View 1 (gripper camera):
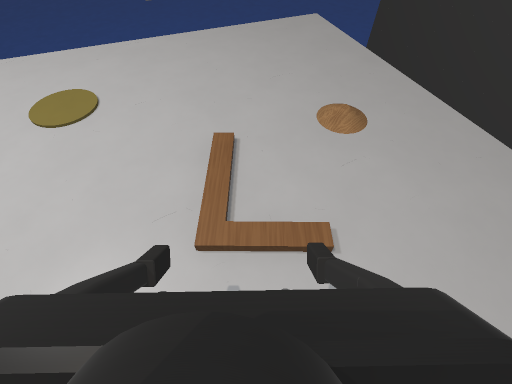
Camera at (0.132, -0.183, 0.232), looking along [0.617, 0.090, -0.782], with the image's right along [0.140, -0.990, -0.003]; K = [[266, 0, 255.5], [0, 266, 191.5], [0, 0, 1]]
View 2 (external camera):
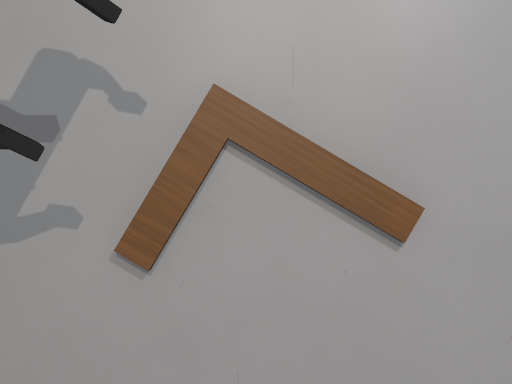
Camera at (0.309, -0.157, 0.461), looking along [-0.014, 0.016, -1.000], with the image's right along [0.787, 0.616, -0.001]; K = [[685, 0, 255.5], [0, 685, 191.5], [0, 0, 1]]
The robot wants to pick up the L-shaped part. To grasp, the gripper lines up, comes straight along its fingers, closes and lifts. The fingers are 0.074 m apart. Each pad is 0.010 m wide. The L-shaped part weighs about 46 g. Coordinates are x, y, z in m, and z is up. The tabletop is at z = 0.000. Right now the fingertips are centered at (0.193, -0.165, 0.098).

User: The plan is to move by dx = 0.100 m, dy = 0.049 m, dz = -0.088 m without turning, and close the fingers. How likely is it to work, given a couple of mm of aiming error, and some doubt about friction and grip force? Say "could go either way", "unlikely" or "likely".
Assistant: likely

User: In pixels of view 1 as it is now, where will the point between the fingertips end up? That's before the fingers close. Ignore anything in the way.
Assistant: (214, 197)

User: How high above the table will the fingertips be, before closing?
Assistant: 0.011 m

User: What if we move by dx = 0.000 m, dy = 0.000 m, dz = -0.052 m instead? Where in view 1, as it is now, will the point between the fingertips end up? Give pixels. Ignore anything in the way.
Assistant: (242, 288)

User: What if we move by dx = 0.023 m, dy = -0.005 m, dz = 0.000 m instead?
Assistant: (254, 220)

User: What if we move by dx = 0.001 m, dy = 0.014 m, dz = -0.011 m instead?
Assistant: (216, 258)

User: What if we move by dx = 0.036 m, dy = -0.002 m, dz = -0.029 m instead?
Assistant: (252, 226)

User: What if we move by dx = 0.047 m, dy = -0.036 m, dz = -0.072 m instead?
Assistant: (295, 247)

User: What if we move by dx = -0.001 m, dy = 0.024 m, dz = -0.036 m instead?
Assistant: (204, 276)

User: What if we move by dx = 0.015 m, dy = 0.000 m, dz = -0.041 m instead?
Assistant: (245, 260)
